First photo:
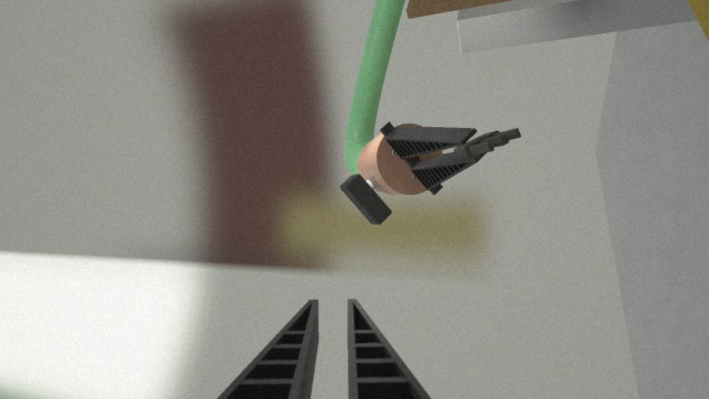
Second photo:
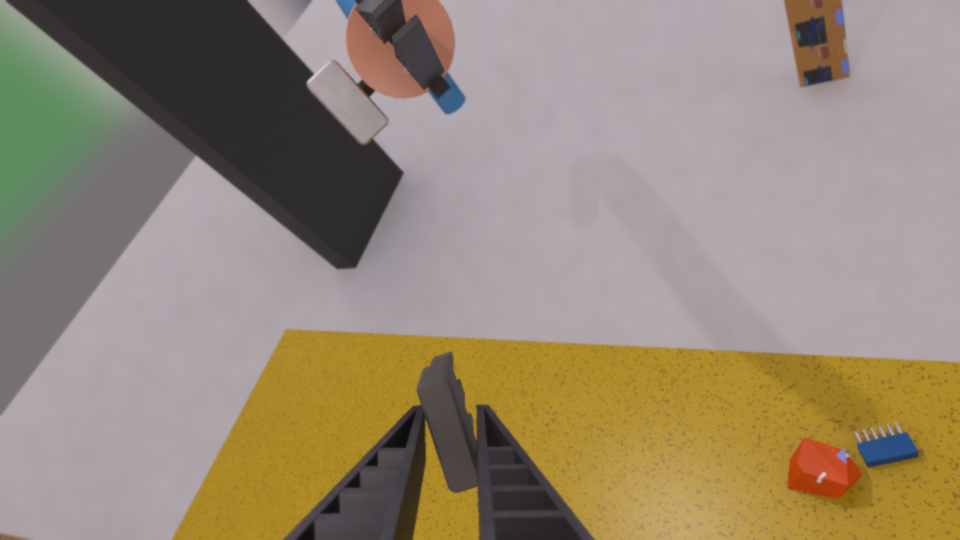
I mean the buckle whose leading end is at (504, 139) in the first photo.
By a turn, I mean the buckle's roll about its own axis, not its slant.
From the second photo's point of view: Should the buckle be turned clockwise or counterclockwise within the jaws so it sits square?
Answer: clockwise

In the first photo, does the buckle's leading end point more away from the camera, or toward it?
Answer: toward

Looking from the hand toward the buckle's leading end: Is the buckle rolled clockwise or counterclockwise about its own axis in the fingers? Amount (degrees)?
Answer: 17° counterclockwise
